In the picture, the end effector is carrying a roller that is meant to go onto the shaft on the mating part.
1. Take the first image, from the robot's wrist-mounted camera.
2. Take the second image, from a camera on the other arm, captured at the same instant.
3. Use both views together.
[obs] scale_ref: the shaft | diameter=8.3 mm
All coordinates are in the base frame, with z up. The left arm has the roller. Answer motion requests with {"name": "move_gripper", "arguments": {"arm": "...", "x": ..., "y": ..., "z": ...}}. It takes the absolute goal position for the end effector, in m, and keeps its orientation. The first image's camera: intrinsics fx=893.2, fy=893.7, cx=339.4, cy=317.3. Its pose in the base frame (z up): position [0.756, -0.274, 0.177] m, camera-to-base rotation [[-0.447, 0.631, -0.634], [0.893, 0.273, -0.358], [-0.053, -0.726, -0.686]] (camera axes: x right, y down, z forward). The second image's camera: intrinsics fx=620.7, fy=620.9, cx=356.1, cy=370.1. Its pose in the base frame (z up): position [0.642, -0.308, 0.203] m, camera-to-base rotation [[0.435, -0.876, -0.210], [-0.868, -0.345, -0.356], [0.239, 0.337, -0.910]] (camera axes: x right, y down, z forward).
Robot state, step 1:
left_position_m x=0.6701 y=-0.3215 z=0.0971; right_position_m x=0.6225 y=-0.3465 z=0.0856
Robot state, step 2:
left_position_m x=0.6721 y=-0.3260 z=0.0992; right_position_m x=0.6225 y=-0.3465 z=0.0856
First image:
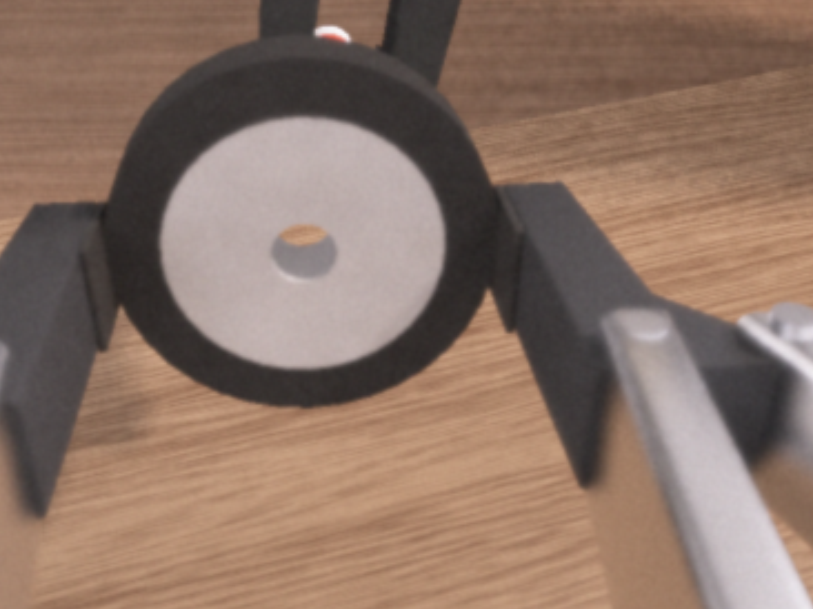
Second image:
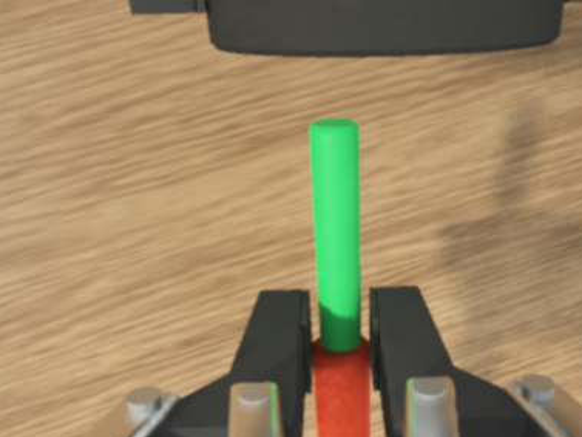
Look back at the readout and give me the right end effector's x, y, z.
x=0.6225 y=-0.3465 z=0.0856
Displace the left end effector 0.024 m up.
{"name": "move_gripper", "arguments": {"arm": "left", "x": 0.6721, "y": -0.3260, "z": 0.1232}}
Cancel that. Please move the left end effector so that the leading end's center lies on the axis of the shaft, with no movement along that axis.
{"name": "move_gripper", "arguments": {"arm": "left", "x": 0.6682, "y": -0.3190, "z": 0.0985}}
